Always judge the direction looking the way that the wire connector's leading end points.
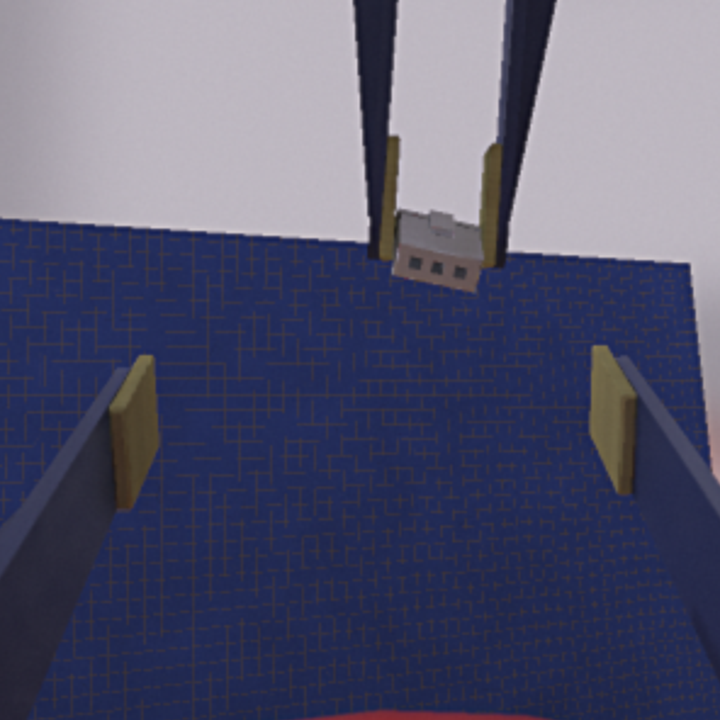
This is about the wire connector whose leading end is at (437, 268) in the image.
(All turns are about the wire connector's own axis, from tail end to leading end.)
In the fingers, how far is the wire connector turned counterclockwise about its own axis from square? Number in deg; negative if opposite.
+9
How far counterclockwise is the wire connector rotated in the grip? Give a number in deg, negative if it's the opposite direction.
+9
